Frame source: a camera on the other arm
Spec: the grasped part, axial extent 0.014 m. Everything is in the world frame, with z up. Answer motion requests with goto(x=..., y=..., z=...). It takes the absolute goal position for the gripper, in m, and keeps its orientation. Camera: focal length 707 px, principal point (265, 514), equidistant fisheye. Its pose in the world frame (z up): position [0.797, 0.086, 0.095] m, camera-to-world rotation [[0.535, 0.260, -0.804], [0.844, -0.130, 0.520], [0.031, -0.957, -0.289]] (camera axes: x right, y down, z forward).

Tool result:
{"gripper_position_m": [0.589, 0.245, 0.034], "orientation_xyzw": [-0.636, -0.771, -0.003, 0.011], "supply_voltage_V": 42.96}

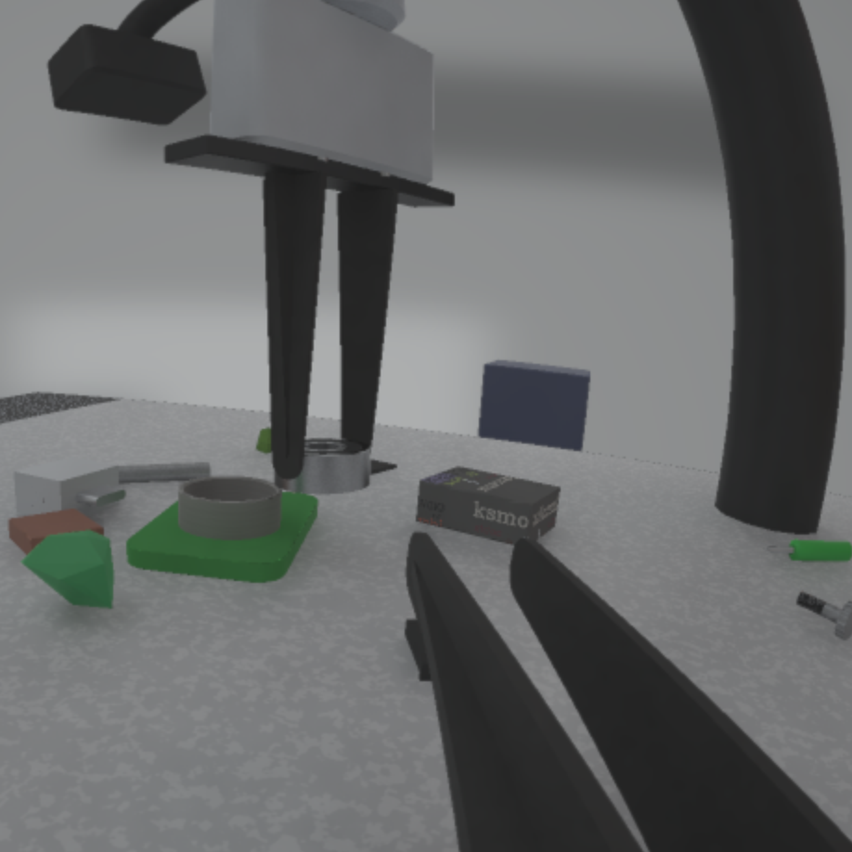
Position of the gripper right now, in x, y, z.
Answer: [0.589, 0.245, 0.034]
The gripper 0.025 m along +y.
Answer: goto(x=0.589, y=0.270, z=0.034)
